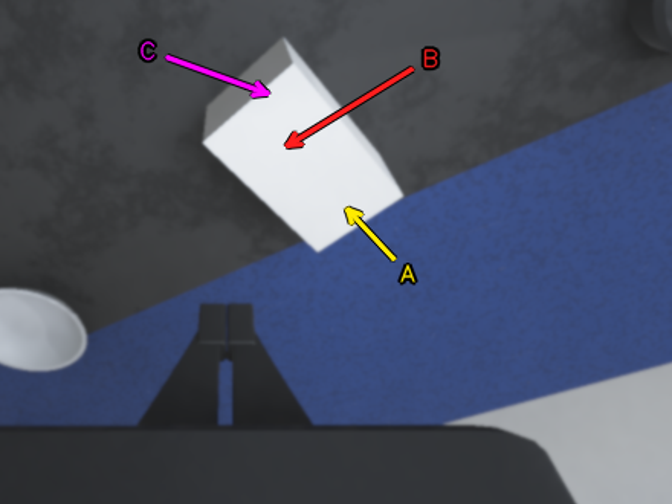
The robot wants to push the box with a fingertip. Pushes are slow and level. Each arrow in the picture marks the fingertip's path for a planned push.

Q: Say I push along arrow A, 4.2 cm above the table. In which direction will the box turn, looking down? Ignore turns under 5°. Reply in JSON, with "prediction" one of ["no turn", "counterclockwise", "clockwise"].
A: {"prediction": "no turn"}
